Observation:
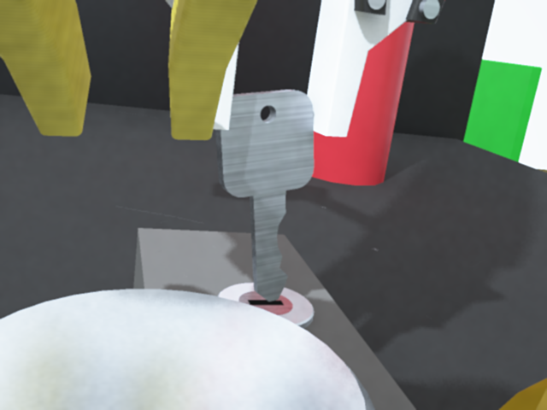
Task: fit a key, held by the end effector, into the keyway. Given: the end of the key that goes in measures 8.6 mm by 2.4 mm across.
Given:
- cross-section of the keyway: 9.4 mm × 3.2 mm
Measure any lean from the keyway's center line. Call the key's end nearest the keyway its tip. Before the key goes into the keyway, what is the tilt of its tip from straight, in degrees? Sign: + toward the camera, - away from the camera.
-2.0°
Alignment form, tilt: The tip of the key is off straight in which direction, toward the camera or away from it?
The tip is off straight by 2.0° away from the camera.
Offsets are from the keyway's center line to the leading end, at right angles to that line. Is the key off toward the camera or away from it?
toward
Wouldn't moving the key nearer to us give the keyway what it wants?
No
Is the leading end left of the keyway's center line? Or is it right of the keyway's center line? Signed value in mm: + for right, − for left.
+1
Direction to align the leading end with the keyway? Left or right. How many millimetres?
left, 1 mm
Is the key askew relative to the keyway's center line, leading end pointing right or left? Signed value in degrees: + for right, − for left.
+9.4
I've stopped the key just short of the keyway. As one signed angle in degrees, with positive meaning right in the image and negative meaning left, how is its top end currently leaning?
-9.4°
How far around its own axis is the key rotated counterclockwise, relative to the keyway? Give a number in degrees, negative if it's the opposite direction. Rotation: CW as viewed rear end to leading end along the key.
+11.1
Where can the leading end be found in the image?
[271, 298]
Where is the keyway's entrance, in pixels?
[265, 302]
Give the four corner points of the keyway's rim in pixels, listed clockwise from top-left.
[247, 299], [281, 300], [284, 305], [249, 305]
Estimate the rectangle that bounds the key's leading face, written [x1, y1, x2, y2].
[265, 295, 278, 301]
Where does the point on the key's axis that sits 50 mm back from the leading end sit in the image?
[264, 99]
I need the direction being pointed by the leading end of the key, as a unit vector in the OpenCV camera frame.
[0.03, 0.95, 0.30]
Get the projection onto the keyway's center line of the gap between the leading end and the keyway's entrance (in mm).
4 mm
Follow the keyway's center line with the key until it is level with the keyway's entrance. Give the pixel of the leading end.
[269, 314]
